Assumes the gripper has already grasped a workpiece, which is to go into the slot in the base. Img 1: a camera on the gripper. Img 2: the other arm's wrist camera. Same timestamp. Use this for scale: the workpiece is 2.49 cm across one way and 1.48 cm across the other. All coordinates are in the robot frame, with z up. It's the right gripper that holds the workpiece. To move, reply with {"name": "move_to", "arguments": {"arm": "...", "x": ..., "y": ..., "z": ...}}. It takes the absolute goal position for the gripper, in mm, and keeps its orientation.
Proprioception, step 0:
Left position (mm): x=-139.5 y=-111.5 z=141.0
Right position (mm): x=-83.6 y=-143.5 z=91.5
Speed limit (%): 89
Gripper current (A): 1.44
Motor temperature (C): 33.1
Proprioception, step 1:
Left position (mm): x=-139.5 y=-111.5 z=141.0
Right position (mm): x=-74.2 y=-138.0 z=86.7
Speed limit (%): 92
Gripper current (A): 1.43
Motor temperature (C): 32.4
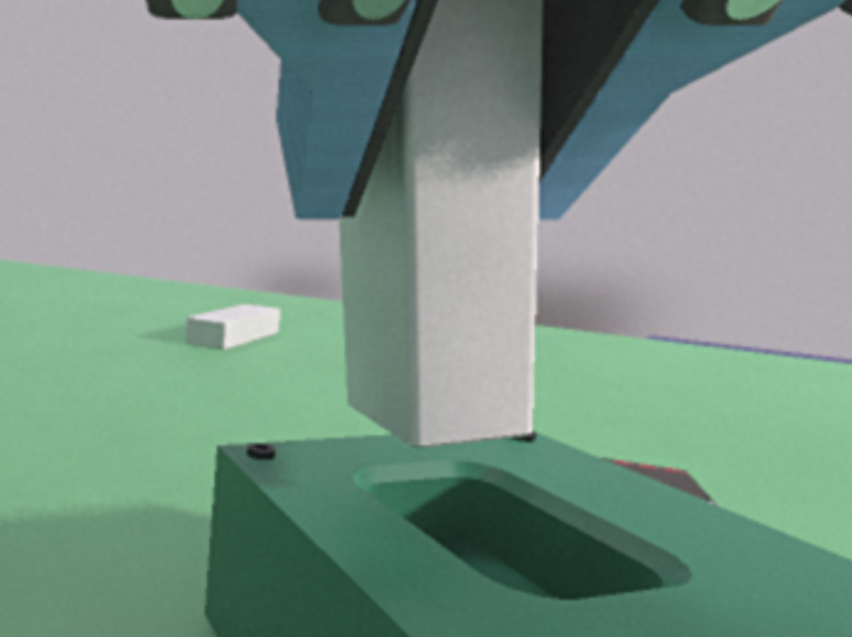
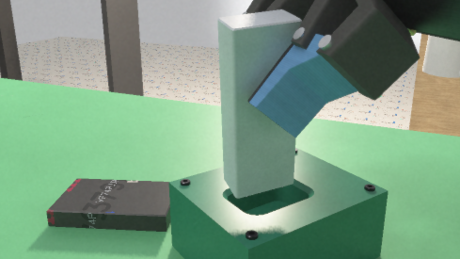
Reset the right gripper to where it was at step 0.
{"name": "move_to", "arguments": {"arm": "right", "x": -83.6, "y": -143.5, "z": 91.5}}

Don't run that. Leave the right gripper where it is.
{"name": "move_to", "arguments": {"arm": "right", "x": -74.2, "y": -138.0, "z": 86.7}}

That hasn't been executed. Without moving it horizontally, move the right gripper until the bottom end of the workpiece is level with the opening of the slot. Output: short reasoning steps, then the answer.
Now at x=-74.2 y=-138.0 z=86.7
Move by x=0.0 y=0.0 z=-10.5
x: -74.2 + 0.0 = -74.2
y: -138.0 + 0.0 = -138.0
z: 86.7 - 10.5 = 76.2
Answer: {"name": "move_to", "arguments": {"arm": "right", "x": -74.2, "y": -138.0, "z": 76.2}}
